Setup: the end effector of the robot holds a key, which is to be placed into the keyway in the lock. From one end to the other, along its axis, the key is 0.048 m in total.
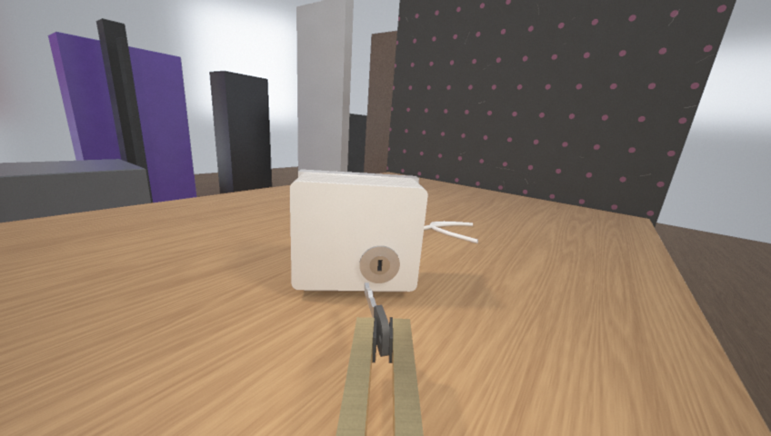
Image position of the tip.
[365, 284]
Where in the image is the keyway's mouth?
[379, 265]
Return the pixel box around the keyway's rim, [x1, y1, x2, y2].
[377, 259, 382, 271]
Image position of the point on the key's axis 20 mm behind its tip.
[372, 305]
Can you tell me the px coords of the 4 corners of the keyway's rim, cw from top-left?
[378, 259], [382, 259], [381, 271], [377, 271]
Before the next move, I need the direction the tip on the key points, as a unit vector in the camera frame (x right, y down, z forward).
[-0.24, -0.34, 0.91]
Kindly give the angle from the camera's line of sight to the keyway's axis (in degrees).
27°
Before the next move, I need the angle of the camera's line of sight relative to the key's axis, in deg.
34°
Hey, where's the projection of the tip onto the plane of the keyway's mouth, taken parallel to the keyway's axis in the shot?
[364, 265]
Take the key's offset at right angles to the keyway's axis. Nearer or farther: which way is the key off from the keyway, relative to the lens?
Nearer
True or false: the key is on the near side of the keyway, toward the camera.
True
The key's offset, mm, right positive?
-9.9 mm
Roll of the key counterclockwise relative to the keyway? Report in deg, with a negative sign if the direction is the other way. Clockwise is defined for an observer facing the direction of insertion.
+3
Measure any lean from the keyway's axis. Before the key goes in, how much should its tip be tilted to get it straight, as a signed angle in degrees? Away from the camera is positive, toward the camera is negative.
+4°
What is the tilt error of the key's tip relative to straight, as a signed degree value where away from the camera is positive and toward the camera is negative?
-4°
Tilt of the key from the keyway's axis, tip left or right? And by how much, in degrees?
Left, 8°
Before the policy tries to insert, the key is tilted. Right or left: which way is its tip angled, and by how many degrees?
Left, 8 degrees
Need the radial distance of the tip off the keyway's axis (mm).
10.0 mm
